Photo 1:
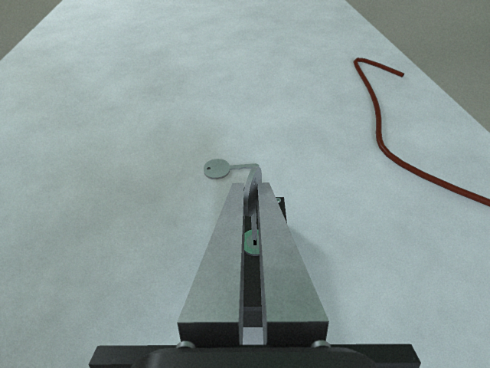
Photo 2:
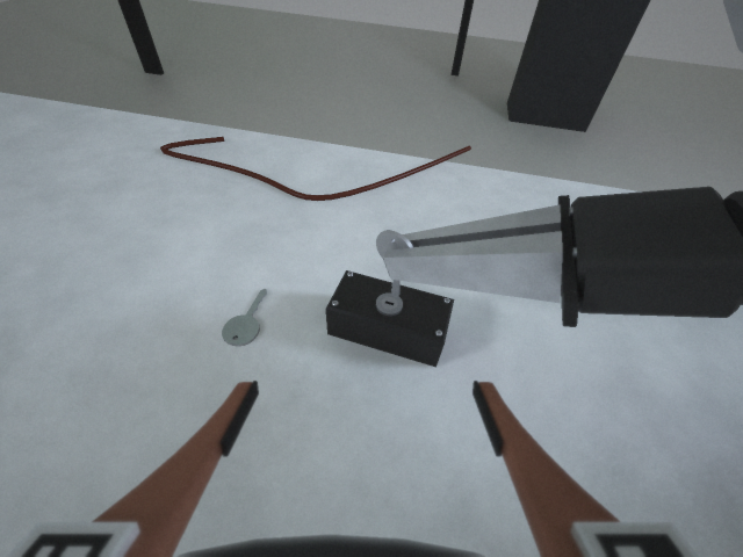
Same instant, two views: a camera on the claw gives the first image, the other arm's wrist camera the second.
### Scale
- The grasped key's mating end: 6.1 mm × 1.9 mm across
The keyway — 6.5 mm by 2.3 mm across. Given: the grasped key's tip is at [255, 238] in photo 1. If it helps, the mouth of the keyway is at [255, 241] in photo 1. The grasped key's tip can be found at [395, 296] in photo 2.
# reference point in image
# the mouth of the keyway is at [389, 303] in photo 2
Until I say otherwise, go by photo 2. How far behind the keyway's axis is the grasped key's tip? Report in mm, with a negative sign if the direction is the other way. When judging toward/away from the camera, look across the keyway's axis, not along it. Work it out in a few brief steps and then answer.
Photo 2: bottom at [395, 296], keyway at [389, 303]
Photo 1: bottom at [255, 238], keyway at [255, 241]
Let g be the gap along the axis, d the offset away from photo 2's camera, and s the offset to the right in photo 2
s ≈ 3.6 mm
In photo 2 it looks 5.4 mm out along the axis: 0.64 g + 0.77 d - 0.01 s = 5.4
In photo 1 it looks 0.0 mm across the axis (right is positive): 0.98 d + 0.19 s = 0.0
Solving: g = 9.3 mm, d = -0.7 mm
Answer: -0.7

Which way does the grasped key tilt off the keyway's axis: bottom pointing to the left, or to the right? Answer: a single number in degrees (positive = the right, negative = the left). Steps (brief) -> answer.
Bottom at [395, 296]
50 mm back along its center line: [395, 243]
If it were straight, that would be at [403, 244]
The difference has a component of 7.7 px to the left
At about 1.62 px/mm, that's 7.7 / 1.62 = 4.8 mm
Its upper end leans asin(4.8 / 50) = 6° that way, so its bottom points to the right
Answer: 6

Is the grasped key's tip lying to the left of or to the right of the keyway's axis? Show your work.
Bottom at [395, 296], keyway at [389, 303]
Gap along the axis ≈ 9.4 mm
Pushed straight in, it lands at [394, 304]
Its miss has a component of 4.9 px to the right
Scale that way ≈ 1.36 px/mm
Offset = 4.9 / 1.36 = 3.6 mm
Answer: Right

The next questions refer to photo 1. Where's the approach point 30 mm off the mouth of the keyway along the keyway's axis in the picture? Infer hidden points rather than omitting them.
[255, 216]

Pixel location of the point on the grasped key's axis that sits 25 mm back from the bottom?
[253, 214]

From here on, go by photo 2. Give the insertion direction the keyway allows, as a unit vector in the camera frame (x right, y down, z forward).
[-0.06, 0.67, 0.74]

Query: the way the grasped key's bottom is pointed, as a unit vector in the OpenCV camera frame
[0.03, 0.68, 0.74]

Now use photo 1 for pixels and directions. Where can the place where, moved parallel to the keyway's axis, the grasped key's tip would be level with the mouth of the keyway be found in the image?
[255, 246]
